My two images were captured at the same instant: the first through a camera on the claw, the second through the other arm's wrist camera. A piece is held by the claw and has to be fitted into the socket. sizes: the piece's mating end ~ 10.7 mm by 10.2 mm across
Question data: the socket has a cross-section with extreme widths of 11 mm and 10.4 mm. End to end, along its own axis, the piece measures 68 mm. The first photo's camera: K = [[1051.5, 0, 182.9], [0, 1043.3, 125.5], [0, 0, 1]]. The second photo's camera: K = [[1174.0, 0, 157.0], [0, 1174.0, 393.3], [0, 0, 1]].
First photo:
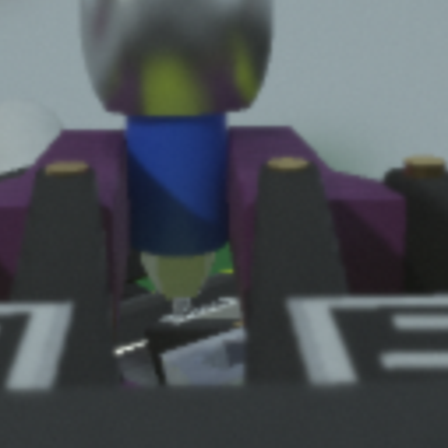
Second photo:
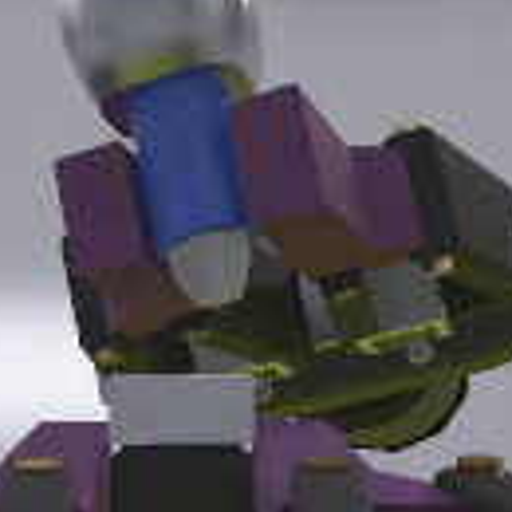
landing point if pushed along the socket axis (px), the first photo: (196, 358)
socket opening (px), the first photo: (236, 351)

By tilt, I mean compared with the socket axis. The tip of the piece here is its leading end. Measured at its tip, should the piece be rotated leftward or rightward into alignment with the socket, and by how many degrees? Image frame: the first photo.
Rightward, 12°
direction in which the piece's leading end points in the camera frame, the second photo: [0.19, 0.97, -0.17]

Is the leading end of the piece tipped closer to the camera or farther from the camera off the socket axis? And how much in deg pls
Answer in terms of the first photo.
4 deg farther

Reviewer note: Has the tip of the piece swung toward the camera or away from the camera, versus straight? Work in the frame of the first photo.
The tip has swung 4° away from the camera.
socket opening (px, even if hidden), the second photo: (181, 379)
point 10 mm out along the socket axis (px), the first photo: (220, 286)
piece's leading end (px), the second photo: (220, 298)

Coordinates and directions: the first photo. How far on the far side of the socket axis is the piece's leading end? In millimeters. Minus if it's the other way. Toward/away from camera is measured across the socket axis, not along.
1.1

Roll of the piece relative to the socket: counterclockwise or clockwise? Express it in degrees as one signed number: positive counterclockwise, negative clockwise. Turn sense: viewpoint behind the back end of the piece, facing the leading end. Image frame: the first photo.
-13

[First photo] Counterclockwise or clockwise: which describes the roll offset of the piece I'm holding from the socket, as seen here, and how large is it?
Clockwise, 13°.
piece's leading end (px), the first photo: (179, 291)

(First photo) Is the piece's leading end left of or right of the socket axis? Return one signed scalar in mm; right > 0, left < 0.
-5.8

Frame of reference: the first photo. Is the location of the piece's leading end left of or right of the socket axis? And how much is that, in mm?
5.8 mm left
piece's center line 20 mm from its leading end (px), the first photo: (177, 156)
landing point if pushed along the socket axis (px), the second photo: (221, 378)
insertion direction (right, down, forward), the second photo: [0.01, 1.00, -0.05]
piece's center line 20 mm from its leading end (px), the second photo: (190, 157)
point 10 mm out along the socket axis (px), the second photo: (180, 305)

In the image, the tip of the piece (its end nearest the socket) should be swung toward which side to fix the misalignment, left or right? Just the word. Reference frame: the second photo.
left

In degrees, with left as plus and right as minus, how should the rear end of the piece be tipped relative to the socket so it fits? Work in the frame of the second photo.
-11°

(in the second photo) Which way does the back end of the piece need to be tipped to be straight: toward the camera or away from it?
The back end needs to be tipped toward the camera.

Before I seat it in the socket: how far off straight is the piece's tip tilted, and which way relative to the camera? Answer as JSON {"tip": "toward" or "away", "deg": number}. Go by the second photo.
{"tip": "toward", "deg": 7}
